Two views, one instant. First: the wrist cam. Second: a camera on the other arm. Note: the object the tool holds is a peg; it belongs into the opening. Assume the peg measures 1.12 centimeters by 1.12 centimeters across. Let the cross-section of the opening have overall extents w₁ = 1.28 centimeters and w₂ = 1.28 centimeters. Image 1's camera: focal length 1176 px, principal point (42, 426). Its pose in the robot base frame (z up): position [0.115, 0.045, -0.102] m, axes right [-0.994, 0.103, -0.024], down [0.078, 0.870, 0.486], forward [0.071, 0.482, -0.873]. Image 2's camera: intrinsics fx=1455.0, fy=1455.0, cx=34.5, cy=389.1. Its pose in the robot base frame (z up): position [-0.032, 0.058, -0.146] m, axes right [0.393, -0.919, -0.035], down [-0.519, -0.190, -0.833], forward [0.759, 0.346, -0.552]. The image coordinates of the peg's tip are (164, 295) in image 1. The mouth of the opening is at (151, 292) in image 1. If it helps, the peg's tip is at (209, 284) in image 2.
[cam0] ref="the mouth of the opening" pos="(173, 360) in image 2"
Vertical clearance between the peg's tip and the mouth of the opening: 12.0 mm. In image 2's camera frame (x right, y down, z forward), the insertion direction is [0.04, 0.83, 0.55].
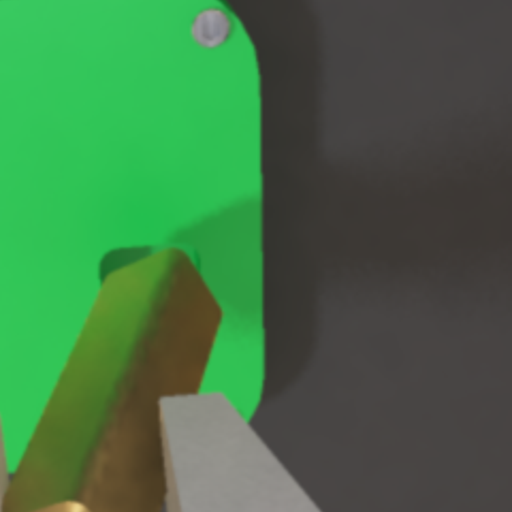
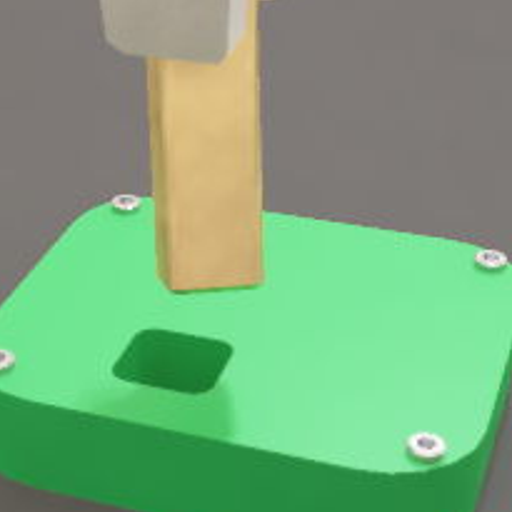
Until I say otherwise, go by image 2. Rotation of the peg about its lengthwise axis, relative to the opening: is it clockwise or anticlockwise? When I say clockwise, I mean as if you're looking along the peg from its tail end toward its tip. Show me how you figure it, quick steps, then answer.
Across its tip, its midline runs from (167, 287) to (251, 280)
Matched to the opening, that would run from (168, 283) to (250, 284)
So it's rolled about 27° anticlockwise
So: anticlockwise
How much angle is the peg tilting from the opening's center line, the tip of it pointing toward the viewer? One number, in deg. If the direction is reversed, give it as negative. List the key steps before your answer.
If it were straight, the peg would be seen about 61° from end-on
It's seen about 79° from end-on
Its tail end leans 79 - 61 = 18° away from the viewer, so its tip points toward the viewer
So: 18
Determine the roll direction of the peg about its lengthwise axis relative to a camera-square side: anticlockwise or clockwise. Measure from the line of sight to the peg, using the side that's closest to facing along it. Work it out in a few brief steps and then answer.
Across its tip, its midline runs from (167, 287) to (251, 280)
Square to the camera, that would run from (166, 285) to (252, 282)
So it's rolled about 9° anticlockwise
So: anticlockwise
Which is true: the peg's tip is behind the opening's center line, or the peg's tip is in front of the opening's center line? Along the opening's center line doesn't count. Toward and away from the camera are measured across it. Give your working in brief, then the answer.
Image 2: tip at (209, 284), opening at (173, 360)
Image 1: tip at (164, 295), opening at (151, 292)
Let g be the gap along the axis, d the offset away from image 2's camera, and s the offset to the right in image 2
s ≈ 4.0 mm
In image 2 it looks 8.8 mm out along the axis: 0.84 g + 0.54 d - 0.01 s = 8.8
In image 1 it looks 1.5 mm across the axis (right is positive): -0.97 d - 0.22 s = 1.5
Solving: g = 12.1 mm, d = -2.5 mm
So: in front
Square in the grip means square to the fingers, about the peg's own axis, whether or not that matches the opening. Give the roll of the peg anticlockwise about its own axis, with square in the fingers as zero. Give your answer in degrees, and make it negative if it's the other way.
29
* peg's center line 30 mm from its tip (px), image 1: (100, 460)
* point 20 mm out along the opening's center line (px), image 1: (161, 361)
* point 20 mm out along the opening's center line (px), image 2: (176, 211)
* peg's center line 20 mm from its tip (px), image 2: (203, 108)
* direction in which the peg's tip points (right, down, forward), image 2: [0.07, 0.96, 0.26]
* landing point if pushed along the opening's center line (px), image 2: (206, 371)
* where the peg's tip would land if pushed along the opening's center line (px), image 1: (158, 258)
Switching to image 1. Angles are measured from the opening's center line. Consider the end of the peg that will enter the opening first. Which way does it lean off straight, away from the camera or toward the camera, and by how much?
Toward the camera, 8°
